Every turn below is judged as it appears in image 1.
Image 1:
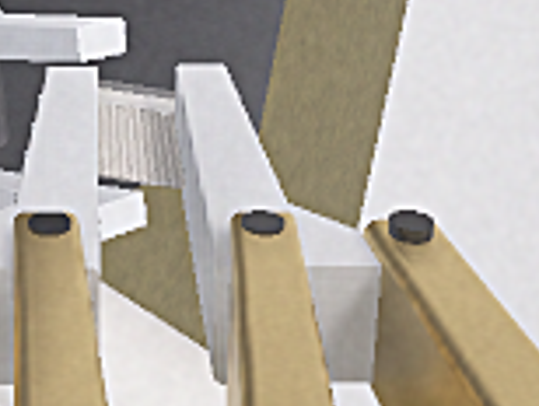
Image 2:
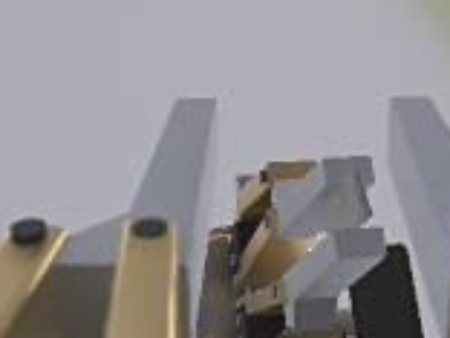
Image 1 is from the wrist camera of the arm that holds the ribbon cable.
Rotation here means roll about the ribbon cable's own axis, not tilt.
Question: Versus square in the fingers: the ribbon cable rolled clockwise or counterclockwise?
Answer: clockwise
